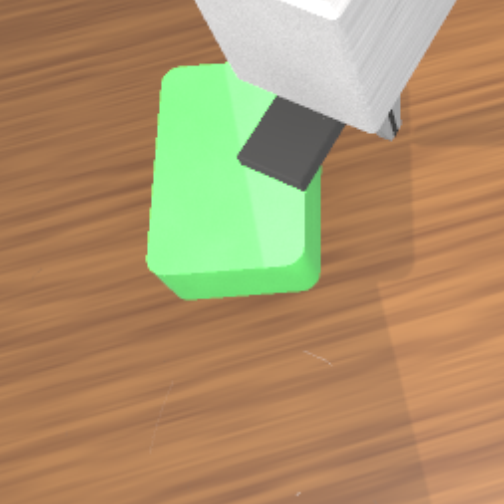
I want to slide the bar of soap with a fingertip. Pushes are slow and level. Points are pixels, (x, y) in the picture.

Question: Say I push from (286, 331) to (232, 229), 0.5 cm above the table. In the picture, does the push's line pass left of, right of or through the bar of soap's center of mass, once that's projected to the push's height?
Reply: Left of it

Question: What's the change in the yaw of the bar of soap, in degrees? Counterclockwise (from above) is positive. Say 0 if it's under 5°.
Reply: -8
